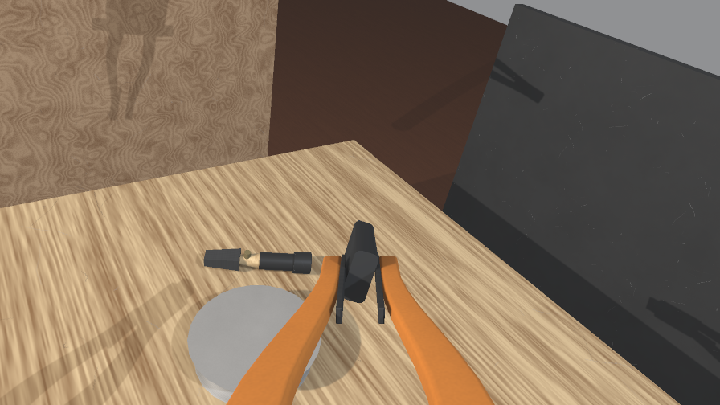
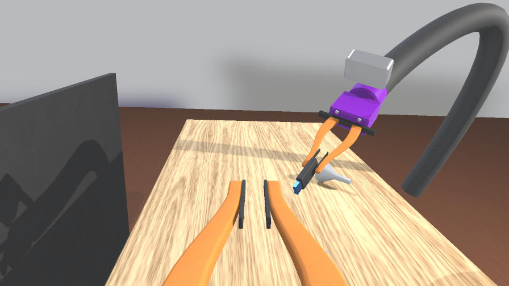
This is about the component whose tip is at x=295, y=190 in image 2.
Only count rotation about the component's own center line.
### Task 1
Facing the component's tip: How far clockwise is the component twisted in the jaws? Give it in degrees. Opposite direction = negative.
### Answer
-18
